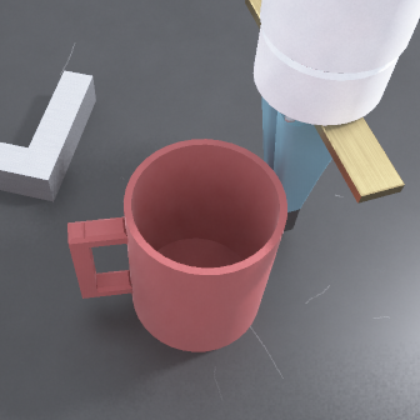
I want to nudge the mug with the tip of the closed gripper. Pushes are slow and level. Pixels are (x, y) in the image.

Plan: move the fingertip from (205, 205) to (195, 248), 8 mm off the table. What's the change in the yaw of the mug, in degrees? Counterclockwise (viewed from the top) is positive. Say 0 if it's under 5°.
0
